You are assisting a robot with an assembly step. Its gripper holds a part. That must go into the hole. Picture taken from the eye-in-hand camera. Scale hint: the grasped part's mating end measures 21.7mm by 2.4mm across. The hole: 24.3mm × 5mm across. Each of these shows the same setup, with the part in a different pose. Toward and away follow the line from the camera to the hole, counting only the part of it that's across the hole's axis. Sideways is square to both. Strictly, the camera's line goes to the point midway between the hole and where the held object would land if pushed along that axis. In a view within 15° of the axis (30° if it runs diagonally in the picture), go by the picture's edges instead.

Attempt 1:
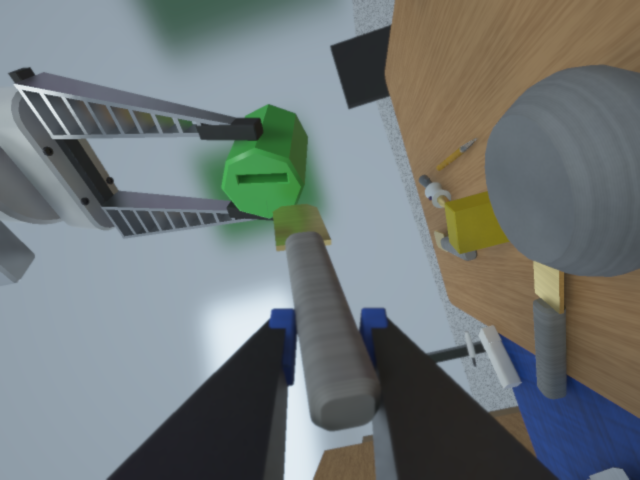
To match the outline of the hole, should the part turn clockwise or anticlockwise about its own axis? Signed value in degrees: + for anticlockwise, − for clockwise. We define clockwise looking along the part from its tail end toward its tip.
+1

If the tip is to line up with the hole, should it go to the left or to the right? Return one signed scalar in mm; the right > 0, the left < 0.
-17.3

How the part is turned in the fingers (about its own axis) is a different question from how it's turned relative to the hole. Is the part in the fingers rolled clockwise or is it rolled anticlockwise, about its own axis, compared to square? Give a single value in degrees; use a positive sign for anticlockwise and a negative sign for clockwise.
+2

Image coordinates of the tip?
(293, 206)

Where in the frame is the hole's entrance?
(262, 179)

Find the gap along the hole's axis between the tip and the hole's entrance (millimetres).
3.0

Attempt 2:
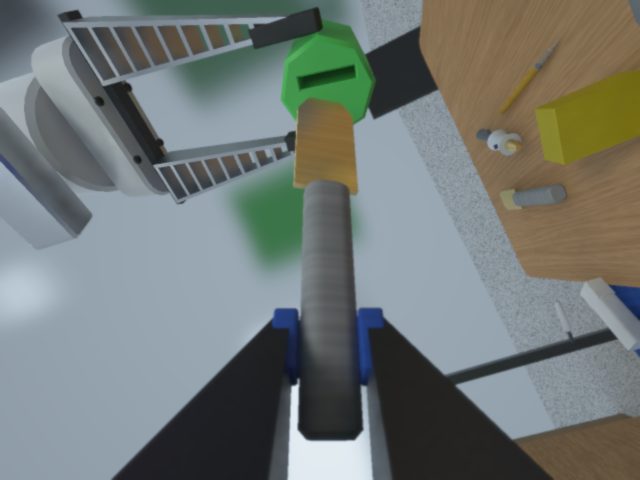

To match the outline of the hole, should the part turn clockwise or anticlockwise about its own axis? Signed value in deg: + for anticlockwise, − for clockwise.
+24

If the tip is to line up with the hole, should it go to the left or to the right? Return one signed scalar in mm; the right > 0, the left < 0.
+0.8

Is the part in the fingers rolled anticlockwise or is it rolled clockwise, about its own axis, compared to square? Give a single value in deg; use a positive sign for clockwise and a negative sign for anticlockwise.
+14

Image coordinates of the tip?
(324, 101)

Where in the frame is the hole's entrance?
(327, 78)

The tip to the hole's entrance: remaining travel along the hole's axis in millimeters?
Hard to tell when looking along the axis: roughly 8 to 24 mm. A side view would help.

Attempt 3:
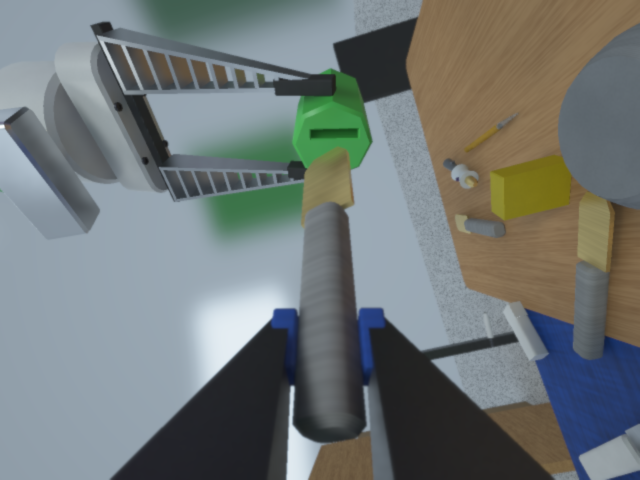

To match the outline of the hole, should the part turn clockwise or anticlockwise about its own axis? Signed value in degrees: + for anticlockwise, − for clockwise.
-31

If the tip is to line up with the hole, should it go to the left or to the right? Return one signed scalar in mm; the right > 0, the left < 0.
+4.4

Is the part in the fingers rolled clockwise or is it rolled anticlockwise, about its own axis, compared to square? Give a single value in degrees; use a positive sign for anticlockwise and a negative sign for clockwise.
+31

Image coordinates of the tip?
(326, 154)

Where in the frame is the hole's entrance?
(334, 134)

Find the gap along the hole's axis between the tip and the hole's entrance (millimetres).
19.9

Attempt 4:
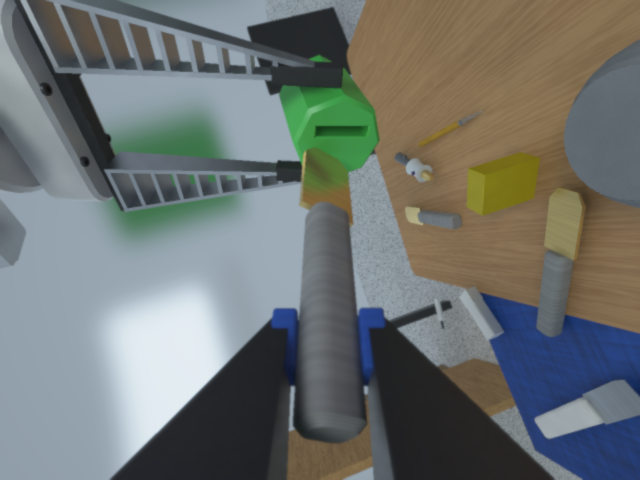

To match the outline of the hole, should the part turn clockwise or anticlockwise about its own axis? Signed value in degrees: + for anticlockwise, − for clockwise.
+24

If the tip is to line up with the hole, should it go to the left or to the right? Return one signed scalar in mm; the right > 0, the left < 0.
+10.8

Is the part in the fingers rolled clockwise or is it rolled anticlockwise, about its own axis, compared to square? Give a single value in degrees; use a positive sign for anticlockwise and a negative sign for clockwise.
-31

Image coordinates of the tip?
(326, 154)

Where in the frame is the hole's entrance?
(342, 132)

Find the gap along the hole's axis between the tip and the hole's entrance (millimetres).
1.5

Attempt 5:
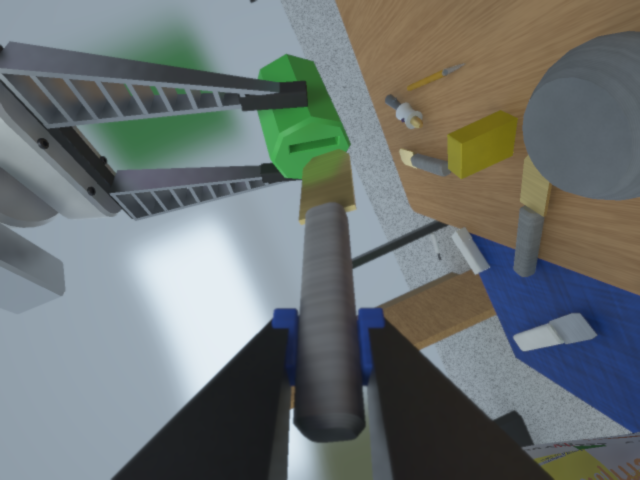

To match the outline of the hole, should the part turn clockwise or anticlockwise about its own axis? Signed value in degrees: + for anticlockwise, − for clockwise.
-19

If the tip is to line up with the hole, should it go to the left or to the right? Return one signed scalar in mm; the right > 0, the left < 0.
-3.8

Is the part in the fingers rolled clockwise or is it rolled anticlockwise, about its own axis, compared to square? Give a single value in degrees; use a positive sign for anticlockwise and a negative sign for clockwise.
+19

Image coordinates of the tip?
(326, 154)

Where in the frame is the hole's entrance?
(314, 145)

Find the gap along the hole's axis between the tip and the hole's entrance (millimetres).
10.2

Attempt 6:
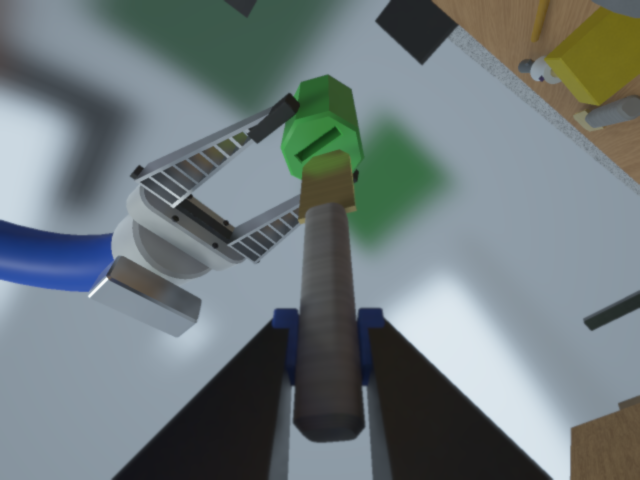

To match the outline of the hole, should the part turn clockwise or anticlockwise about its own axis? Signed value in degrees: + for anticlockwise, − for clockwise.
+20

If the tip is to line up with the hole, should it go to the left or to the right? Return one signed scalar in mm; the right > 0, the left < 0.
-3.9

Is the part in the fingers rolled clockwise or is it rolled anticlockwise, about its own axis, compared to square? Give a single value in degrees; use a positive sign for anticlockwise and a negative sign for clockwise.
+17

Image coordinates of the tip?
(326, 154)

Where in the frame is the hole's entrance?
(318, 145)

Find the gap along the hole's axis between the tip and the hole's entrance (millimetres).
8.2

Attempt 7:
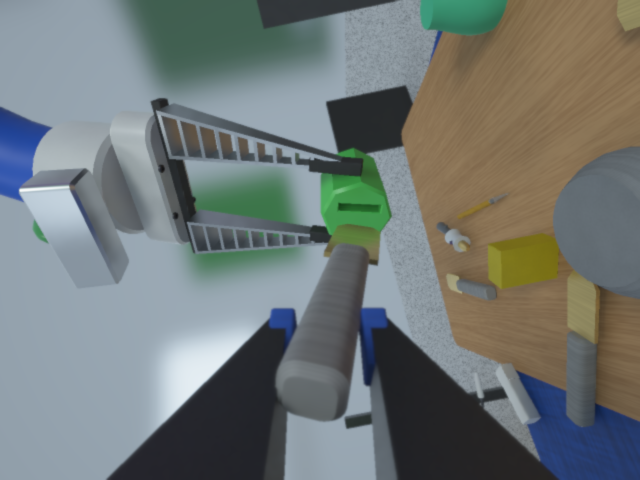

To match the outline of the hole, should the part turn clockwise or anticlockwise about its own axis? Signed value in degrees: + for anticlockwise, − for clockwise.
+1

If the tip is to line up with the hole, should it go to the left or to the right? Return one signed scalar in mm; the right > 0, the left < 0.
+1.8

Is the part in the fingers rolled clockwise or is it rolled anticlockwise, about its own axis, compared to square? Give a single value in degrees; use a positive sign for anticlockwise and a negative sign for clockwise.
-7

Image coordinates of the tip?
(359, 226)

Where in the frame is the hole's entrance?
(359, 208)

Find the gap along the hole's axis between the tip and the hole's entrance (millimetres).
20.2

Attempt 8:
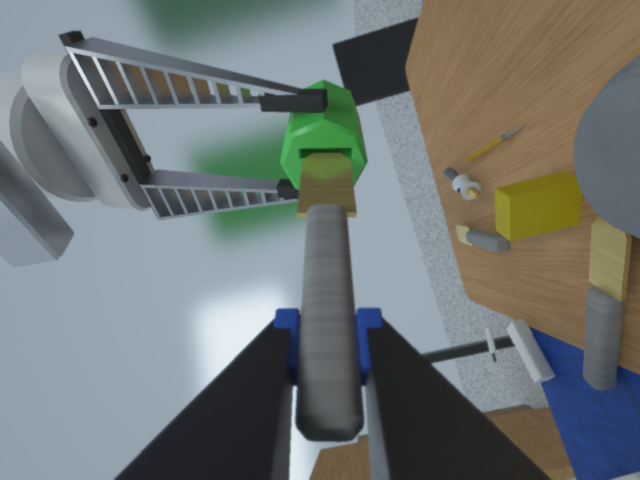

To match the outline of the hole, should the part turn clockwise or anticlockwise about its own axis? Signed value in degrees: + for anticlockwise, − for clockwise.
0

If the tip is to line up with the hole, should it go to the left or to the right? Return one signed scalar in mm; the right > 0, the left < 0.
0.0

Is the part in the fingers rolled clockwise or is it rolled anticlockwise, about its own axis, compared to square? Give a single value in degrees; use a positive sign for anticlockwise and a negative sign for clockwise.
0

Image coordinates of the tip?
(326, 154)

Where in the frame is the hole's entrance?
(326, 154)

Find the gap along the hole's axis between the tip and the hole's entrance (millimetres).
0.1
